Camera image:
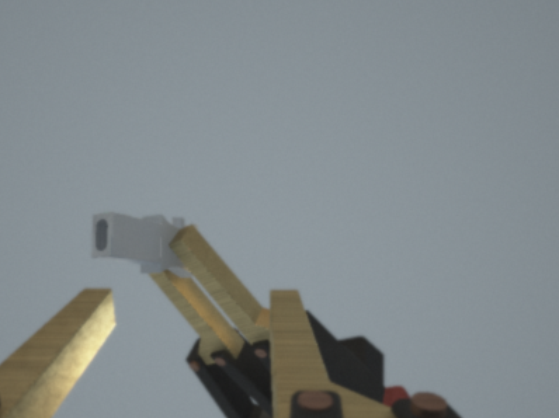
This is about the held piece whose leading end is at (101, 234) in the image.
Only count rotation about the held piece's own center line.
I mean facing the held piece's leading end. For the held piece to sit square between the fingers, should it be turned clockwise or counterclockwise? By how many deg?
12° counterclockwise
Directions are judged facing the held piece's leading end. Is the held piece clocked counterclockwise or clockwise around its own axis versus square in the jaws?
clockwise
